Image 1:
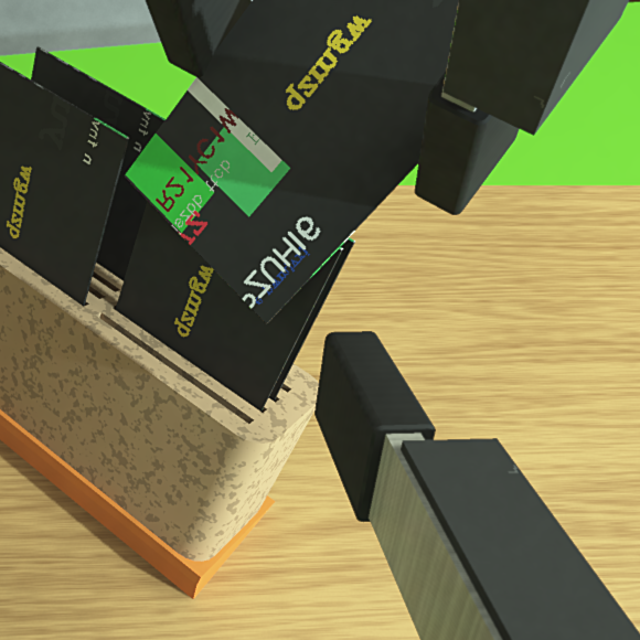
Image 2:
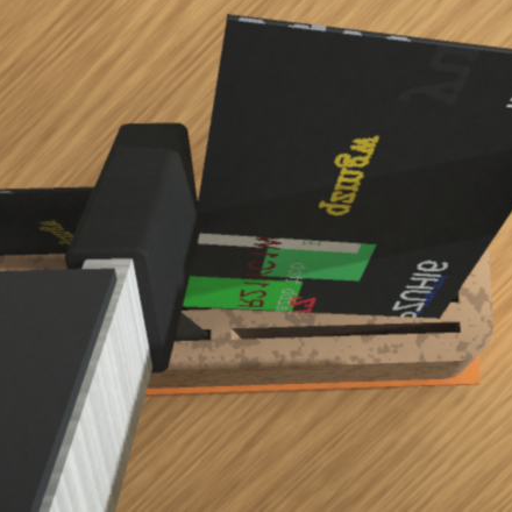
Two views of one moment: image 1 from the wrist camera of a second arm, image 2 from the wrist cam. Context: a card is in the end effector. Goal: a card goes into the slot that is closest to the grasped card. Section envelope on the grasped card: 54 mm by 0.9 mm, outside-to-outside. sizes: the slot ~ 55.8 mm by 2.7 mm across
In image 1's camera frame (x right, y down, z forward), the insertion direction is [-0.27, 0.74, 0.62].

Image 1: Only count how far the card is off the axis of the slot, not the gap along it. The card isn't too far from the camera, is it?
Yes, it is.
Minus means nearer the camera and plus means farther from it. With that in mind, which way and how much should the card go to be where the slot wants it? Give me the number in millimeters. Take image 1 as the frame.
-1.7 mm
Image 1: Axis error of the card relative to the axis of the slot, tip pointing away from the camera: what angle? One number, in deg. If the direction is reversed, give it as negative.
-9.3
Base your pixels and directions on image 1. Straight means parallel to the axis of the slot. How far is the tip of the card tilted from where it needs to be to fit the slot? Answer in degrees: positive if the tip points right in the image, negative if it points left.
-19.3°
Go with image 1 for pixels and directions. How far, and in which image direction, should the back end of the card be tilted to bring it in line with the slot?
19.3° to the left
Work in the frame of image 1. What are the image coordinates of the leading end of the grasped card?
x=193, y=248
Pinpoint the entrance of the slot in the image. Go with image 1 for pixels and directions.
x=171, y=365
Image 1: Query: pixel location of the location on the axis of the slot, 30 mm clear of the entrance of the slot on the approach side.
x=205, y=276
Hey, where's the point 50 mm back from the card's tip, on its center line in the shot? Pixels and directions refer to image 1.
x=332, y=80
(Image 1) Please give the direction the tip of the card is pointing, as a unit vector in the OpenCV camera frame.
[-0.60, 0.66, 0.46]
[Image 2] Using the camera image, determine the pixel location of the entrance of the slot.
x=346, y=330
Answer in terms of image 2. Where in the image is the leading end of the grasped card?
x=315, y=311
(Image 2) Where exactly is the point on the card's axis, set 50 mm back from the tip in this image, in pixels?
x=369, y=182
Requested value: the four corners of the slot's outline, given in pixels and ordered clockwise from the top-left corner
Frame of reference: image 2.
x=230, y=328, x=460, y=321, x=460, y=332, x=230, y=339
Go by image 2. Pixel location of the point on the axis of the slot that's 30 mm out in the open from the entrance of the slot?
x=342, y=311
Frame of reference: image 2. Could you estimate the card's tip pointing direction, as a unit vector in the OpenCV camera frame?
[-0.26, 0.52, 0.81]
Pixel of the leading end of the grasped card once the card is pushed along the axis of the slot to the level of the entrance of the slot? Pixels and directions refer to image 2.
x=323, y=333
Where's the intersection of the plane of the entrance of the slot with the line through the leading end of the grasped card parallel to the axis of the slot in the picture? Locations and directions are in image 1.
x=155, y=355
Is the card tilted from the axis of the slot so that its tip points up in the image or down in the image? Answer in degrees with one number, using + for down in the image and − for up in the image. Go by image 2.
16.6
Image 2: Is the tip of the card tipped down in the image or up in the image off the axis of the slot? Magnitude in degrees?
down, 16.6°
